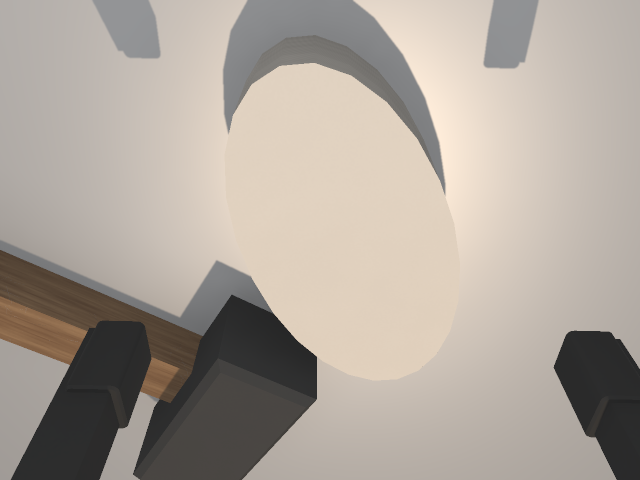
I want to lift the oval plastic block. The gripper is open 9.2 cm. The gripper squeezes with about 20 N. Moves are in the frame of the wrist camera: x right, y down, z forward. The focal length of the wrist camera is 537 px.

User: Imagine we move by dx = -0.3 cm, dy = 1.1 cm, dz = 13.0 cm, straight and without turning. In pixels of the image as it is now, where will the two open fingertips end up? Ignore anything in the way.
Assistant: (232, 312) and (429, 316)

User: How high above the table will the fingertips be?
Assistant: -1.4 cm

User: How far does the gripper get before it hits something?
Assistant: About 9.3 cm

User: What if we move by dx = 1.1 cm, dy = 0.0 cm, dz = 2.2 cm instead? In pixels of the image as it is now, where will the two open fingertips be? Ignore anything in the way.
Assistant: (218, 325) and (564, 332)

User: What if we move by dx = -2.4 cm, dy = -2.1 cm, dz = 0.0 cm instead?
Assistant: (43, 247) and (454, 257)
